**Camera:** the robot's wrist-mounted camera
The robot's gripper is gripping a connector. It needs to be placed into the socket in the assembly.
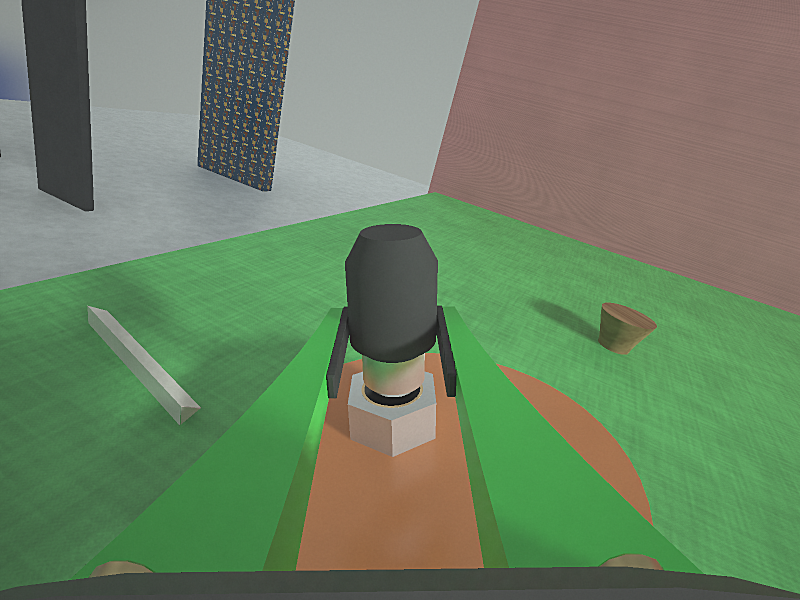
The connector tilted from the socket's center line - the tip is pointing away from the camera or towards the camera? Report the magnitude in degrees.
towards, 1°
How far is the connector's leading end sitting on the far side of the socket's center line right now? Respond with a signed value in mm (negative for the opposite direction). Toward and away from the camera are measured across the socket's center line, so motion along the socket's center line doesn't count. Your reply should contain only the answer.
-13.4
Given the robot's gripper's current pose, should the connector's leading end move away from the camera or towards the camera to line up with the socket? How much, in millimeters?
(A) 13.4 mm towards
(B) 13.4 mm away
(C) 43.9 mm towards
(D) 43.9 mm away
B
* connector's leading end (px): x=394, y=384
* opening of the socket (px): x=392, y=388
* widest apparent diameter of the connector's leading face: 42 px
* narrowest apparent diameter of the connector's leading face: 24 px
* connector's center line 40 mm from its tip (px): x=391, y=237
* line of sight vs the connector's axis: 55°
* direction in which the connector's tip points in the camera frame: [0.01, 0.91, 0.41]
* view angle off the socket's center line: 54°
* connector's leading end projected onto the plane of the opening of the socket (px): x=394, y=417
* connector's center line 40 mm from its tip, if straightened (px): x=390, y=238
